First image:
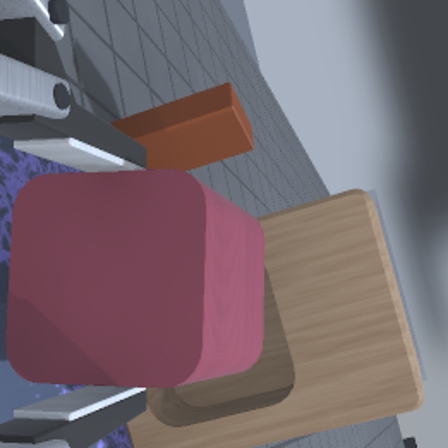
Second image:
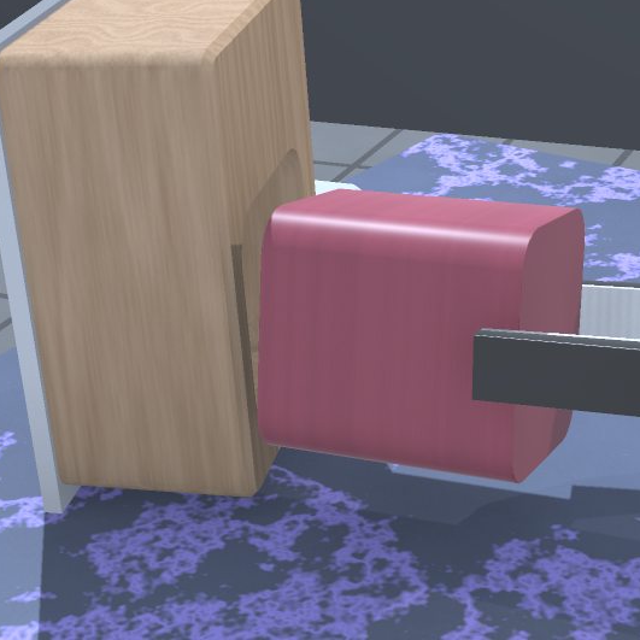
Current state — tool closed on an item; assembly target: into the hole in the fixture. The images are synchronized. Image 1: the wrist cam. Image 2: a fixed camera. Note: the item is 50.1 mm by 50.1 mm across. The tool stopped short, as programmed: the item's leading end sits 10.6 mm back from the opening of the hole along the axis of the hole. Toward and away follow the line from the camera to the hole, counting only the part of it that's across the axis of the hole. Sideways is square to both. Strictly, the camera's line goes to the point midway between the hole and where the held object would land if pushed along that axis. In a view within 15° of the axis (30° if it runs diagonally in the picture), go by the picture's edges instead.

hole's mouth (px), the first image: [206, 340]
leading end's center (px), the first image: [187, 291]
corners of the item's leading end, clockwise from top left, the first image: [117, 214], [265, 210], [262, 374], [111, 369]
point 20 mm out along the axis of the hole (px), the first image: [186, 350]
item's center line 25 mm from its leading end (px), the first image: [153, 285]
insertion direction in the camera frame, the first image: [0.18, -0.07, 0.98]
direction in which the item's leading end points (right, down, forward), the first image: [0.22, 0.08, 0.97]
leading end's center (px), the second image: [307, 312]
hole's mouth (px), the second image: [280, 285]
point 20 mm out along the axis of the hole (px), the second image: [367, 287]
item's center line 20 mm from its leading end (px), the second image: [395, 322]
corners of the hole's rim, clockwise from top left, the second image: [299, 135], [315, 336], [260, 445], [237, 222]
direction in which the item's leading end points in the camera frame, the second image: [-0.91, -0.10, 0.41]
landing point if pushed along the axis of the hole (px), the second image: [259, 310]
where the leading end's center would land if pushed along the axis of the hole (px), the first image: [197, 288]
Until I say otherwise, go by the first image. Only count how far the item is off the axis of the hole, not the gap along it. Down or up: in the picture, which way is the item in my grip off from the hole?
up
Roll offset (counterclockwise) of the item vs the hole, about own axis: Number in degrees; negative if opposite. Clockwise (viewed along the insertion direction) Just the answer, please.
-15
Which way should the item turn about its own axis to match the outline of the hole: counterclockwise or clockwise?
counterclockwise
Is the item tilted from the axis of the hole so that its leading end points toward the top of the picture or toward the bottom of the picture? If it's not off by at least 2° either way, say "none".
down
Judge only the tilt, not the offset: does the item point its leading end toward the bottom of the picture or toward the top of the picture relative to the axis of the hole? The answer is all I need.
down
